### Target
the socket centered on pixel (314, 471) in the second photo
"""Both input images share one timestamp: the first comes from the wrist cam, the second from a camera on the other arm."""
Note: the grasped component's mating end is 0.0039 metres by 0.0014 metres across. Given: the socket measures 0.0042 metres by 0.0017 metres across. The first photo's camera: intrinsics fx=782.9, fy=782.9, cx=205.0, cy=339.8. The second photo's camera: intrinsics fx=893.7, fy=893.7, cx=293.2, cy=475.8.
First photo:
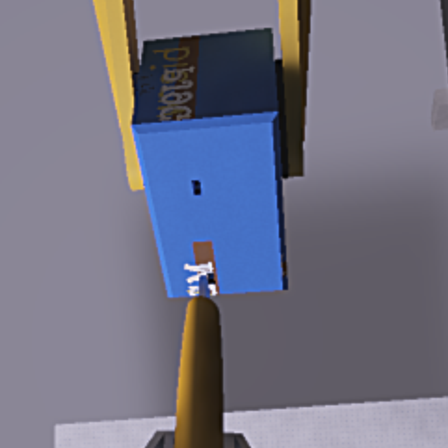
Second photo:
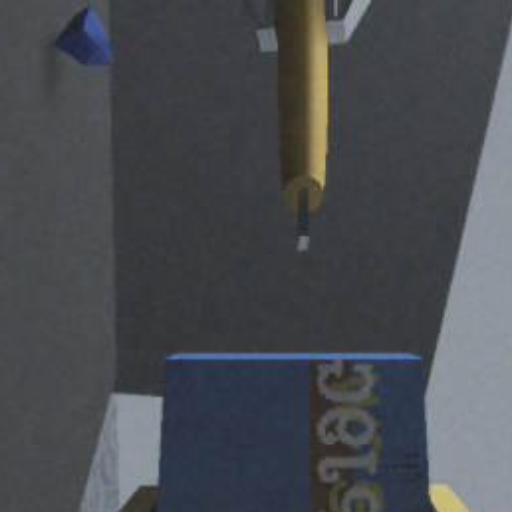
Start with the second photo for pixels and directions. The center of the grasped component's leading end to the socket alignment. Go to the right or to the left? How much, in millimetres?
1.5 mm right
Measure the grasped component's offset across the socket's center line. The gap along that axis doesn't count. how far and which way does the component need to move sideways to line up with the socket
1.5 mm right
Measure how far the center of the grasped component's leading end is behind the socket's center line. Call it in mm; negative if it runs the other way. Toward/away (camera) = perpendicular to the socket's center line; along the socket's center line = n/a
-25.7
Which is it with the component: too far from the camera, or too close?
Too close to the camera, 25.7 mm.
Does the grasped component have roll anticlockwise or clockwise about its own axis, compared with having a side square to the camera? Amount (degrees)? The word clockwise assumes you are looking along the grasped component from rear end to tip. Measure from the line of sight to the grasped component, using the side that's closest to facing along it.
Unclear from this view: somewhere between 3° clockwise and 33° anticlockwise. A closer look or another angle would help.
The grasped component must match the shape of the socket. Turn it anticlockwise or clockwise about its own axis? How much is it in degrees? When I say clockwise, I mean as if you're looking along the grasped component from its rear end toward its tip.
Unclear from this view: somewhere between 27° clockwise and 9° anticlockwise. A closer look or another angle would help.
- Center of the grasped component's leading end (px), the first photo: (204, 281)
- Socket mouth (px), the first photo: (211, 278)
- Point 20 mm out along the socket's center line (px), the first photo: (210, 338)
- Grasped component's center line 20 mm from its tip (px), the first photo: (202, 356)
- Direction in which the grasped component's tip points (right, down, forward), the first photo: [0.02, -0.75, 0.66]
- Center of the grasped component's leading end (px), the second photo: (303, 243)
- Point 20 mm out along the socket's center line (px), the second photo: (313, 364)
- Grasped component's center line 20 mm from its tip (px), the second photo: (302, 134)
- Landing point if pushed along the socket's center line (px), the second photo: (303, 411)
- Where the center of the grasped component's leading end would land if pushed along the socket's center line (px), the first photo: (207, 196)
